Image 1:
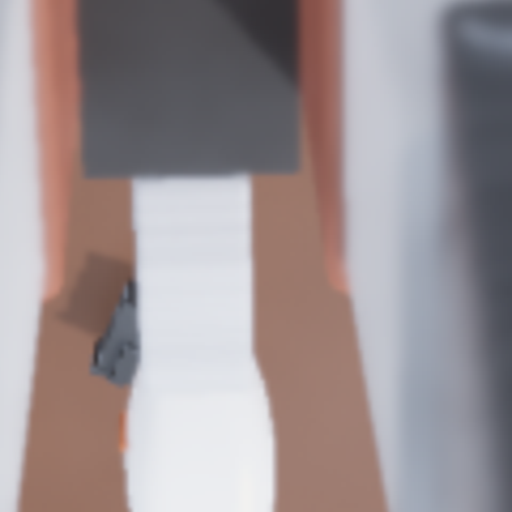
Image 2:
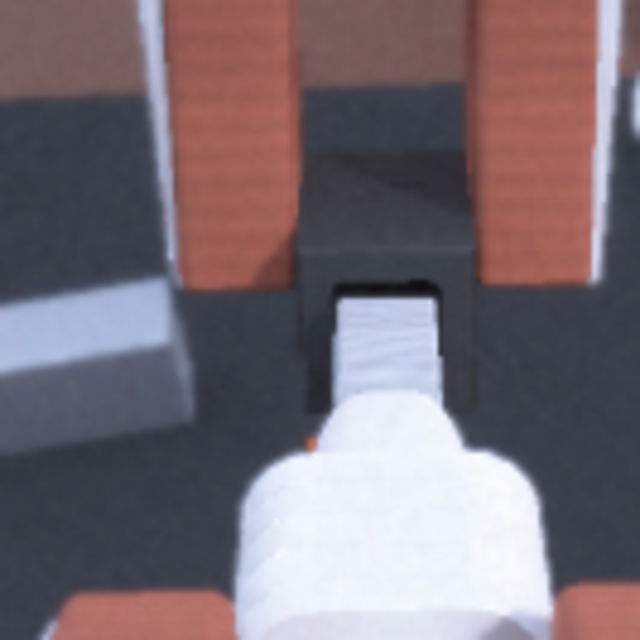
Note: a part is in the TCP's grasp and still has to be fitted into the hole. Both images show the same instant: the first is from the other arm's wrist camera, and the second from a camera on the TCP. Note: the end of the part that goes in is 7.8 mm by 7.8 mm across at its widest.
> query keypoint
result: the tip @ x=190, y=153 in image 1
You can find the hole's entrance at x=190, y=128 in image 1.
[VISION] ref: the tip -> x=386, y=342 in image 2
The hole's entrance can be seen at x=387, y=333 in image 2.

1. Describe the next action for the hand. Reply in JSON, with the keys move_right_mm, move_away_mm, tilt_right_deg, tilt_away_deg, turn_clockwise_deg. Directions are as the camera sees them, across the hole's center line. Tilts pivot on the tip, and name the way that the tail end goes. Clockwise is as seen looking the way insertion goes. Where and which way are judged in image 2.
{"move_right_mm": 0.1, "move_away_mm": 0.0, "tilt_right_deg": 0, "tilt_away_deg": 0, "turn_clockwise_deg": 0}
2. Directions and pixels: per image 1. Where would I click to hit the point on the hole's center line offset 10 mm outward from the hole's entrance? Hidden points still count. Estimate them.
x=194, y=255
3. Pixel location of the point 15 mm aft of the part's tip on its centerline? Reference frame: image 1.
x=196, y=338
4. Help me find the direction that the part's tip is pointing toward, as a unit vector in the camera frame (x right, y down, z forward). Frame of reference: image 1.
[-0.03, -0.94, -0.35]
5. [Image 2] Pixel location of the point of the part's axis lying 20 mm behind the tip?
x=389, y=450
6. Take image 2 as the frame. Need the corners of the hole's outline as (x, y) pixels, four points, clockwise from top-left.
x=329, y=281, x=442, y=279, x=442, y=383, x=333, y=385
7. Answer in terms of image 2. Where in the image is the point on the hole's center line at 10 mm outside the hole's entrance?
x=388, y=383
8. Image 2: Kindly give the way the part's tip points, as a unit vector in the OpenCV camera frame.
[-0.03, -0.54, 0.84]
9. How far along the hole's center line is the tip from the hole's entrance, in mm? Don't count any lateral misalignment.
1.9 mm
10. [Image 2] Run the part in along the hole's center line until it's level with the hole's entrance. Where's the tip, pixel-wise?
x=386, y=333
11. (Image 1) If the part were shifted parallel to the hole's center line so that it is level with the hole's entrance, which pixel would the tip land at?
x=189, y=128
